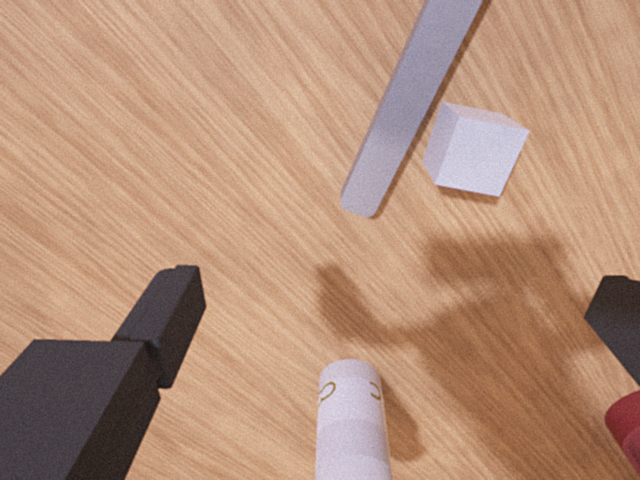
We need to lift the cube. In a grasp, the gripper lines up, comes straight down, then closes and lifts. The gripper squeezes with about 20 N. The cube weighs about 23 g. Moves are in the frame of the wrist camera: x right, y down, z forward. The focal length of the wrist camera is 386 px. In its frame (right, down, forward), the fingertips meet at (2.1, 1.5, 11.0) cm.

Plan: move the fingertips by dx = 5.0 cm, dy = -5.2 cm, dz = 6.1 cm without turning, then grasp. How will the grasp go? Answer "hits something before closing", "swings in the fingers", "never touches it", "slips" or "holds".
holds

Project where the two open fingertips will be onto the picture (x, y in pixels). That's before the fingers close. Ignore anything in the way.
(357, 153) and (609, 157)

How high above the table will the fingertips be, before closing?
2.0 cm
